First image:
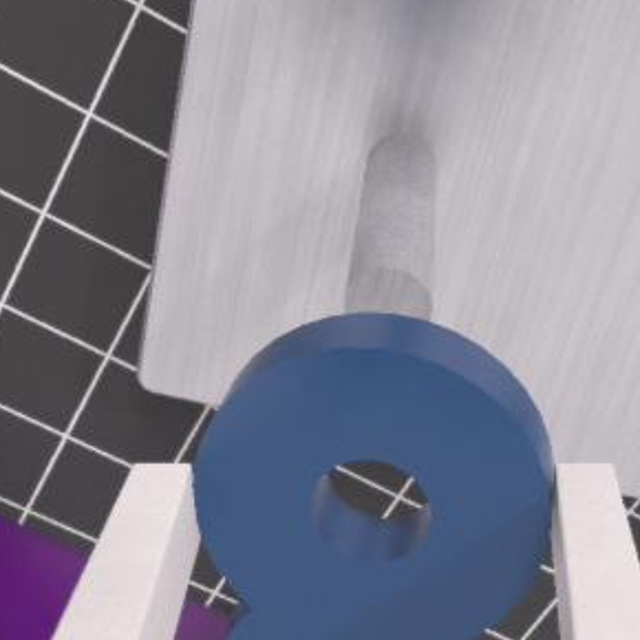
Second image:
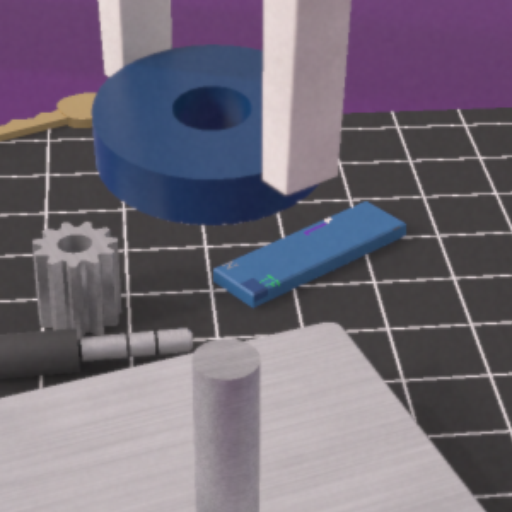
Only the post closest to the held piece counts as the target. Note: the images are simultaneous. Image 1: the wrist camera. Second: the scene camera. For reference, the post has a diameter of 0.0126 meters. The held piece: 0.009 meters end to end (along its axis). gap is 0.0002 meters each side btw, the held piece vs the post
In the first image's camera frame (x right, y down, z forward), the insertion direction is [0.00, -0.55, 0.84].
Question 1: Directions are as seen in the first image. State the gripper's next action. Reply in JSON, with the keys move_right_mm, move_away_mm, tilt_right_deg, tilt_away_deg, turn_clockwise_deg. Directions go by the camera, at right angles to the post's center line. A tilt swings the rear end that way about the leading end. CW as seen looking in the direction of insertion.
{"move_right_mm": -1.3, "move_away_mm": 1.4, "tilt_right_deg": 6, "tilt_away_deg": 4, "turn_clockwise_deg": 0}
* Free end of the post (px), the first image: (387, 307)
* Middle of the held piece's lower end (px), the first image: (382, 469)
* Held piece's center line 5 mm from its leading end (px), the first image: (376, 491)
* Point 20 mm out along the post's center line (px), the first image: (380, 379)
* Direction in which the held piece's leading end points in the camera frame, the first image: [0.09, -0.48, 0.87]
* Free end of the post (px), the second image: (226, 358)
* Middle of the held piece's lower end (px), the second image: (213, 154)
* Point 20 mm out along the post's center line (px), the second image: (225, 267)
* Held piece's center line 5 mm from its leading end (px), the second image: (212, 129)
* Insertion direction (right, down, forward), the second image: [-0.03, 0.83, 0.56]
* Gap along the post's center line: 42.5 mm
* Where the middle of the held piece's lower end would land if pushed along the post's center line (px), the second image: (216, 357)
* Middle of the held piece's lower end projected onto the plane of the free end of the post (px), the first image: (397, 299)
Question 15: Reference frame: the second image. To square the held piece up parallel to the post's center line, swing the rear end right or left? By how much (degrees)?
1° right
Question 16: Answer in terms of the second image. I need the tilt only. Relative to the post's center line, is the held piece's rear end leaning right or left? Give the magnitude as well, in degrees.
1° left
